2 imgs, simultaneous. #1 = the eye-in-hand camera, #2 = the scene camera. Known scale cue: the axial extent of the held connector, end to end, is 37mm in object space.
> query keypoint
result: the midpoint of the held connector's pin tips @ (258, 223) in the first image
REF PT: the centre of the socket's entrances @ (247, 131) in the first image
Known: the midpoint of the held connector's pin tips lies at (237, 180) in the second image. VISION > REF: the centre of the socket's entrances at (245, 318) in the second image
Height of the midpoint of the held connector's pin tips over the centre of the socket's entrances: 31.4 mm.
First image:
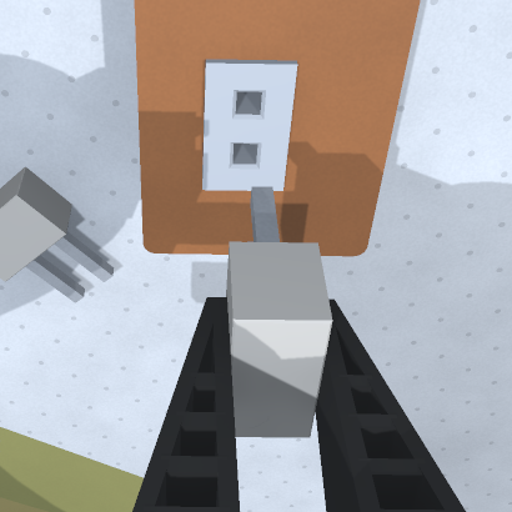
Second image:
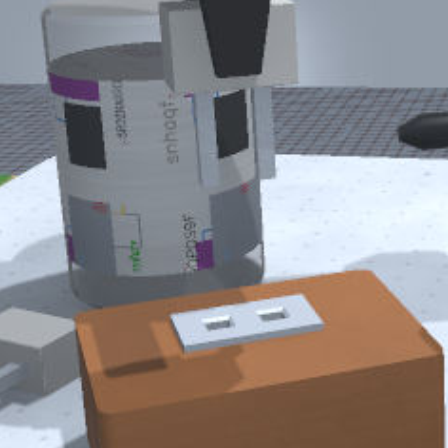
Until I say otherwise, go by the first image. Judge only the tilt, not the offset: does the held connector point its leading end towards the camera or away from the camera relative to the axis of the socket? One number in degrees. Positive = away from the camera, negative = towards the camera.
0
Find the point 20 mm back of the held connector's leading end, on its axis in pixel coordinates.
(266, 300)
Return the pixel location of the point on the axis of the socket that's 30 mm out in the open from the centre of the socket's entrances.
(255, 219)
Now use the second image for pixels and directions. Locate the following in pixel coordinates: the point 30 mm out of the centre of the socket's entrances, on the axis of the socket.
(237, 186)
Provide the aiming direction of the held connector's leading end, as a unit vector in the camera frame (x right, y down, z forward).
[0.02, 0.96, 0.29]
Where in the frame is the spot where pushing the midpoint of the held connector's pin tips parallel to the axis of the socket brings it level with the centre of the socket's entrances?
(247, 319)
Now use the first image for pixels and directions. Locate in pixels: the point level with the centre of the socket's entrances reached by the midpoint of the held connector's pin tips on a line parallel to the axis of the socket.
(249, 130)
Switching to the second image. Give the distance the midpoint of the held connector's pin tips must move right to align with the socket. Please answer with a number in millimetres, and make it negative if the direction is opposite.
-0.3
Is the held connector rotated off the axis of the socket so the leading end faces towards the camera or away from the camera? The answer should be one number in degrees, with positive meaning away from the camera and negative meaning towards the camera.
0
